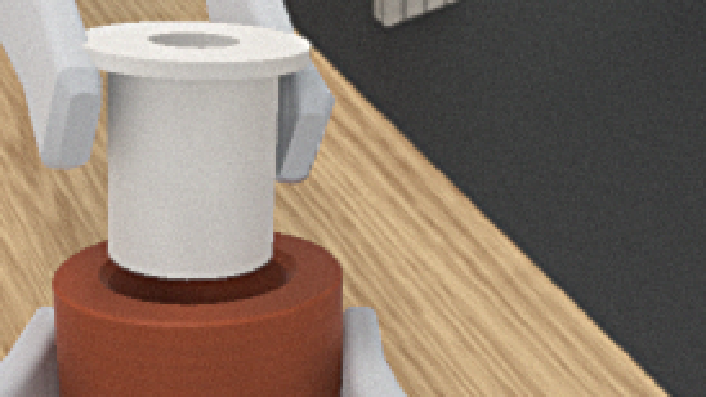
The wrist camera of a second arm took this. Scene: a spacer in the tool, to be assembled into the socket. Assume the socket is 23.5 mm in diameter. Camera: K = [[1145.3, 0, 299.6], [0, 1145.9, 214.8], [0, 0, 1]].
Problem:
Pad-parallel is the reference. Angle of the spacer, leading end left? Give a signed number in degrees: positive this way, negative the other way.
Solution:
-8
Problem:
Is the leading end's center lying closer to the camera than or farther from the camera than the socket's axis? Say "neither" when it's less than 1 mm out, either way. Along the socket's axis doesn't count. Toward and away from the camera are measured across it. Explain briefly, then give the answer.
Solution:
Leading end at (190, 249), socket at (198, 268)
Gap along the axis ≈ 3.9 mm
Pushed straight in, it lands at (191, 278)
Its miss has a component of 9.4 px closer to the camera
Scale that way ≈ 2.63 px/mm
Offset = 9.4 / 2.63 = 3.6 mm
Answer: closer
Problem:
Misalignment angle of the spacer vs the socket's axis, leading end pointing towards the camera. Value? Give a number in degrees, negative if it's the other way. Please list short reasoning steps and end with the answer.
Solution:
Leading end at (190, 249)
20 mm back along its center line: (193, 93)
If it were straight, that would be at (185, 93)
The difference has a component of 0.8 px closer to the camera
At about 1.57 px/mm, that's 0.8 / 1.57 = 0.5 mm
Its tail end leans asin(0.5 / 20) = 1° that way, so its leading end points farther from the camera
Answer: -1
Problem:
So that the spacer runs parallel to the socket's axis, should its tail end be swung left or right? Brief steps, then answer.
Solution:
Leading end at (190, 249)
20 mm back along its center line: (193, 93)
If it were straight, that would be at (185, 93)
The difference has a component of 7.8 px right
At about 8.28 px/mm, that's 7.8 / 8.28 = 0.9 mm
Its tail end leans asin(0.9 / 20) = 3° that way, so its leading end points left
Answer: left
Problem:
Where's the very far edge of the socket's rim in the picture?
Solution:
(197, 240)
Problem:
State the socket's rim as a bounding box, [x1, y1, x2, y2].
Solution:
[108, 240, 288, 301]
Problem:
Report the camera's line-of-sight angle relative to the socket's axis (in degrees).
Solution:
70
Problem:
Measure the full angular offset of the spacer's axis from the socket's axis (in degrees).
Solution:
3
